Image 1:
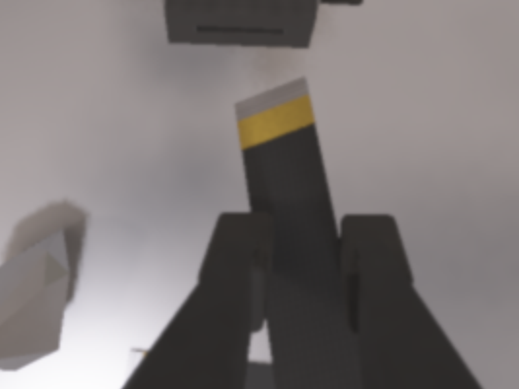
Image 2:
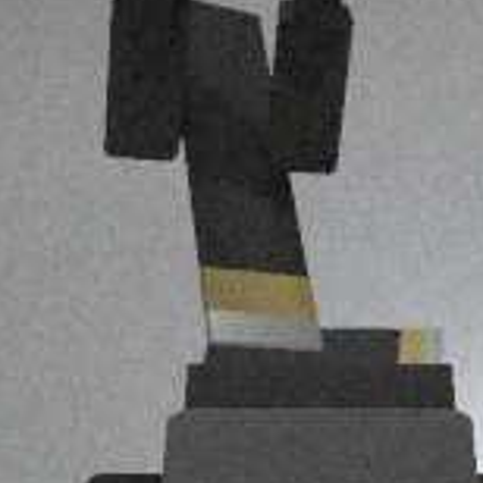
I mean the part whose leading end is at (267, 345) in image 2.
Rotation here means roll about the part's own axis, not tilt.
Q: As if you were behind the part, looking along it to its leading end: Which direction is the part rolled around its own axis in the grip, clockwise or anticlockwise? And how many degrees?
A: anticlockwise, 26 degrees

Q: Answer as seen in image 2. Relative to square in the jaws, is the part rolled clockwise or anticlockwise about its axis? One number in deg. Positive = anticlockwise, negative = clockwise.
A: -26

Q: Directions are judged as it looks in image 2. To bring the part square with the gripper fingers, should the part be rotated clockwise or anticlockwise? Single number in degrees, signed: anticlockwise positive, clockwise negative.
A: 26

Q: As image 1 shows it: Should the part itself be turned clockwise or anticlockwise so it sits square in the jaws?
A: clockwise
